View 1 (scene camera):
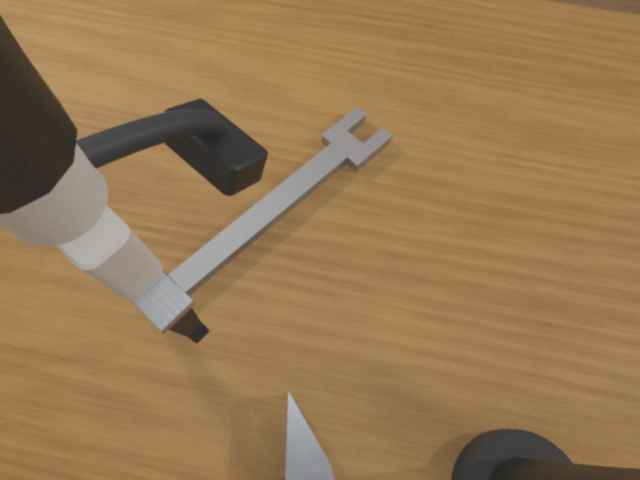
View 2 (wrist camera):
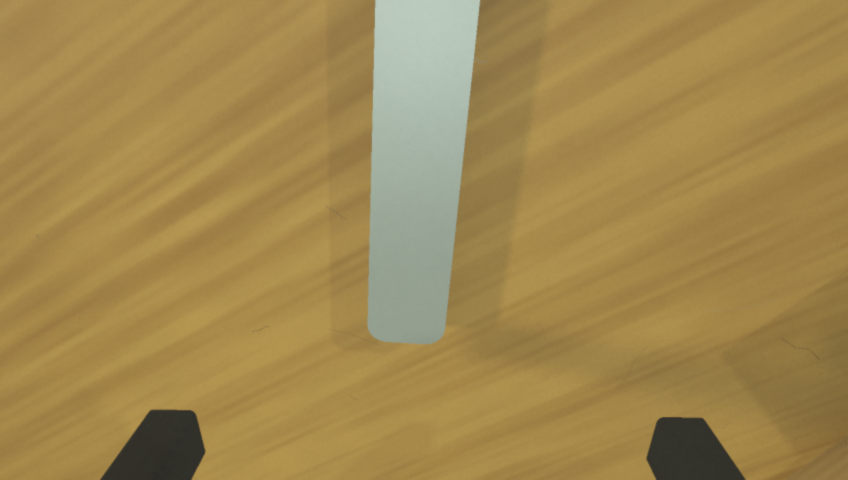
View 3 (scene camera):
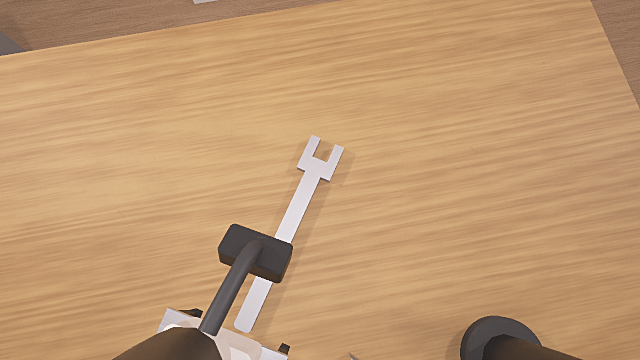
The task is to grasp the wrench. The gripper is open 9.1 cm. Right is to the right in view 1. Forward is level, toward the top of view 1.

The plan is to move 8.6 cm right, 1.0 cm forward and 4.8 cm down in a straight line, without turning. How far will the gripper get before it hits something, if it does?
About 7.7 cm
